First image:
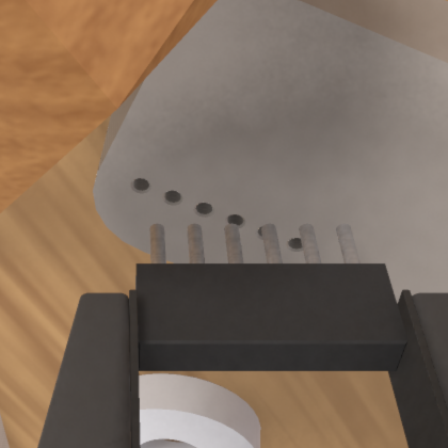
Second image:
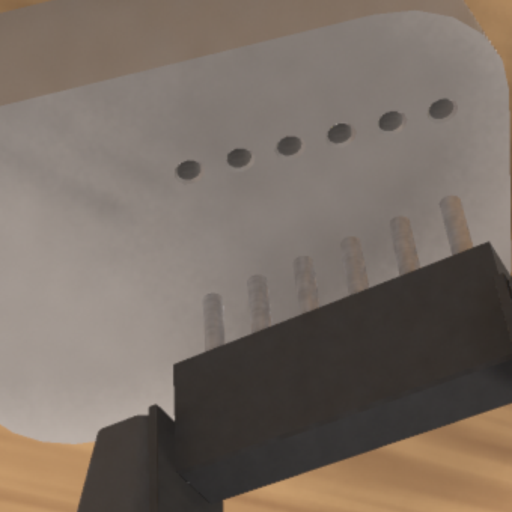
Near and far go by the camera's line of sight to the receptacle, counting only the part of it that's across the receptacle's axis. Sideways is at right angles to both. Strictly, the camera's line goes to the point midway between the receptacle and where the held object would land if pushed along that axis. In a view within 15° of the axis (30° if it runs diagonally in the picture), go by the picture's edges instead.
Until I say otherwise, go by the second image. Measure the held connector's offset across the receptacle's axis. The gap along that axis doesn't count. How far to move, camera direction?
6.9 mm toward the camera.

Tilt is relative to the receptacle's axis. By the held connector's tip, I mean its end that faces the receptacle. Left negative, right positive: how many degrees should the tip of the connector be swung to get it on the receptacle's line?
-8.1°

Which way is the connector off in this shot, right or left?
It's off to the left.

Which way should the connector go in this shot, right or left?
It should go right.

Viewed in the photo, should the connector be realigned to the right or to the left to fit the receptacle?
Right

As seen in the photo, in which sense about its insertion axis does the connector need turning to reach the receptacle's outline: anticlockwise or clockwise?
clockwise

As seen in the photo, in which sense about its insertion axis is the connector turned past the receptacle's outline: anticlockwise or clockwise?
anticlockwise

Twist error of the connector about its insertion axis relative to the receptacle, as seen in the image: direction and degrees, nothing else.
counterclockwise 20.6°
